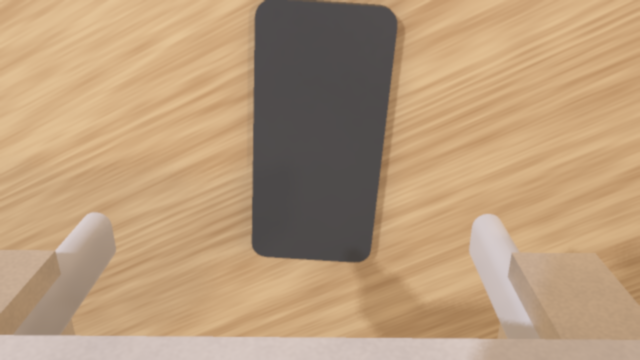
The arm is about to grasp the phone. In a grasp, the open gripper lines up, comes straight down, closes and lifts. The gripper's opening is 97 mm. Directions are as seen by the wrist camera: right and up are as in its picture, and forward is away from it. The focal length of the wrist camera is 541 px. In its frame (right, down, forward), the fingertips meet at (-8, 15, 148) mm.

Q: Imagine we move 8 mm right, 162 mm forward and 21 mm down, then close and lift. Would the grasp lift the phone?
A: Yes.

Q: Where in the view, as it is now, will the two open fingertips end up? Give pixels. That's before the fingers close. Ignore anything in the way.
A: (235, 242) and (404, 242)

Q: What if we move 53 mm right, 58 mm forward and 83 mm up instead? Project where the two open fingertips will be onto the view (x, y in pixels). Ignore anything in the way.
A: (310, 1) and (565, 0)

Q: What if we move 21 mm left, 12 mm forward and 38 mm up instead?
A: (59, 103) and (386, 103)
